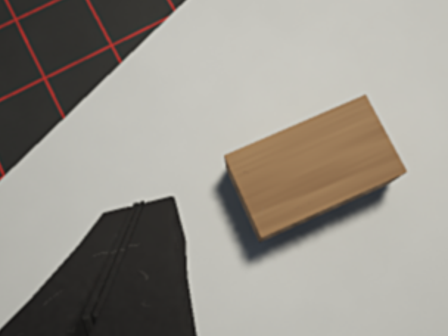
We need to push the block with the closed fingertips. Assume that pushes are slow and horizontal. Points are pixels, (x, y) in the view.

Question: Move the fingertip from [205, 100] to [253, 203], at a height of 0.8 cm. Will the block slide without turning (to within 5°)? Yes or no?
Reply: No

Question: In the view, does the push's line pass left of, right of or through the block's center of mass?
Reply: Left of it

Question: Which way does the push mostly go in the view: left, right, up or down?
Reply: down
